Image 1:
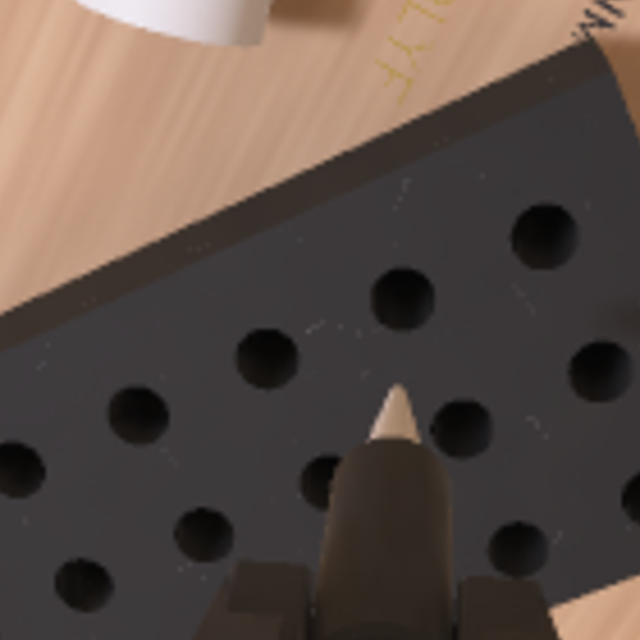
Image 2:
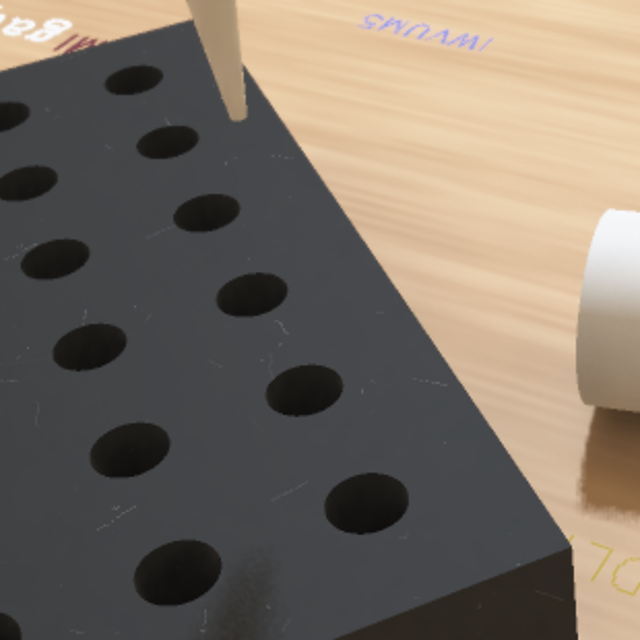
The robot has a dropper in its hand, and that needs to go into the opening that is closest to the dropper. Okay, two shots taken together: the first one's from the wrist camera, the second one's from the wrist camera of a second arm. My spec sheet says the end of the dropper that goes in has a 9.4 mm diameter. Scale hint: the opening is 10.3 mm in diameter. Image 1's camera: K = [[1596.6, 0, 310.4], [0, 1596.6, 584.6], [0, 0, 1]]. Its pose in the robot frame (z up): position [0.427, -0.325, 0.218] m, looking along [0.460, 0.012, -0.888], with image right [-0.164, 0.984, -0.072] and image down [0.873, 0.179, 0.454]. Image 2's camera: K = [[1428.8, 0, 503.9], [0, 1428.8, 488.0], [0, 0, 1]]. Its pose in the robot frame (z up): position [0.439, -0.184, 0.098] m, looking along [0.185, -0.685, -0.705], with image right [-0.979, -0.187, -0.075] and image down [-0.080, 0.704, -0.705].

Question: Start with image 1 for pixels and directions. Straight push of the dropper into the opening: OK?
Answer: Yes. It's lined up and straight, so slide it straight in.
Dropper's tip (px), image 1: (397, 391)
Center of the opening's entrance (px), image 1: (402, 299)
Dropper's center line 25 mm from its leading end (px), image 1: (392, 465)
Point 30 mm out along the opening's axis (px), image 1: (398, 364)
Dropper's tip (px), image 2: (238, 116)
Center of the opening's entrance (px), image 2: (304, 390)
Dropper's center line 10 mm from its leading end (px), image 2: (219, 32)
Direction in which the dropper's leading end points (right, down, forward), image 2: [0.07, 0.71, 0.70]
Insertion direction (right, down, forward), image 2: [0.07, 0.71, 0.70]
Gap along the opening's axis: 40.3 mm
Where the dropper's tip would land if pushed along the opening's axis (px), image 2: (302, 391)
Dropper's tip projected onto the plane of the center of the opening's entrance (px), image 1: (403, 301)
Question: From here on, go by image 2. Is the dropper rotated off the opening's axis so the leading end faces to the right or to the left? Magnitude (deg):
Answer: 0 degrees
